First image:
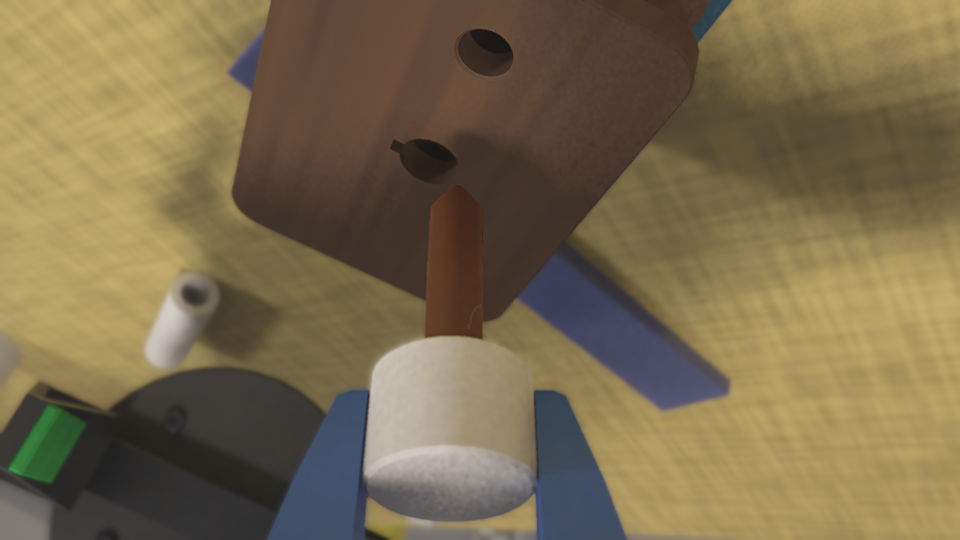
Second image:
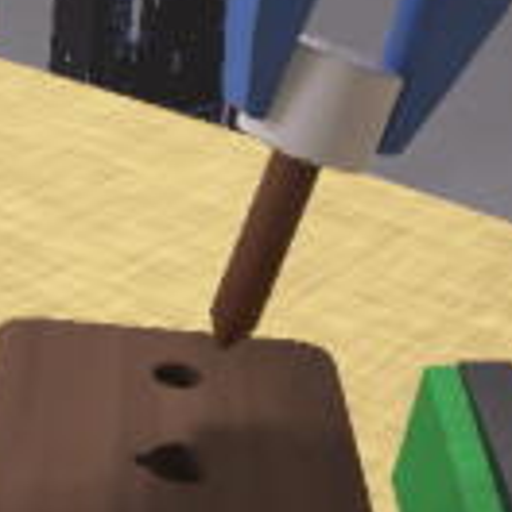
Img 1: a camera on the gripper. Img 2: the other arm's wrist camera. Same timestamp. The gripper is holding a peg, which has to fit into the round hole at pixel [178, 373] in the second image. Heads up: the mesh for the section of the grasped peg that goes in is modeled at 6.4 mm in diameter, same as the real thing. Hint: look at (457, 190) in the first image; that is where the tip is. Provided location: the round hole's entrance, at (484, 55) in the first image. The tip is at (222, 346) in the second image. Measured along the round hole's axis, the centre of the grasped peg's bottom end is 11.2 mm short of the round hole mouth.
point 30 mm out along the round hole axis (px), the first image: (404, 242)
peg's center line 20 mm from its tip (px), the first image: (453, 322)
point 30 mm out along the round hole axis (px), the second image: (203, 170)
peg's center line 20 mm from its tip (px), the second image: (280, 201)
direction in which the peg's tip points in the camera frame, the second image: [-0.32, 0.89, 0.32]
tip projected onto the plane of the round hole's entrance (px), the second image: (211, 420)
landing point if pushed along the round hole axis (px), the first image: (481, 129)
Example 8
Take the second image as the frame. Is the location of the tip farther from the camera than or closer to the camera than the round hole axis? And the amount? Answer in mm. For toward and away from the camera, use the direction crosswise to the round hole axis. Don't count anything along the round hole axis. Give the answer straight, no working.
11 mm closer
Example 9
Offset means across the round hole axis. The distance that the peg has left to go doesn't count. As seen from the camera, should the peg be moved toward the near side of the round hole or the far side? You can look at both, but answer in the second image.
far
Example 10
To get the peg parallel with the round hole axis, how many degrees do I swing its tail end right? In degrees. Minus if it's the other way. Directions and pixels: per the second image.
-13.3
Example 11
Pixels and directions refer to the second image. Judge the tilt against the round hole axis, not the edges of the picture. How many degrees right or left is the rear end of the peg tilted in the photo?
13.3° right.
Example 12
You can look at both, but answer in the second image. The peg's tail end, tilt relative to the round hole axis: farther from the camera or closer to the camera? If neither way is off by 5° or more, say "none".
farther
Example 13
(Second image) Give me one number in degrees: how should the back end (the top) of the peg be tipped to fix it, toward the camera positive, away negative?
+8.5°
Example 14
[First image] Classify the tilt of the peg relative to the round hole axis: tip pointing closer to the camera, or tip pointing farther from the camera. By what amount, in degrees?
6.0° farther
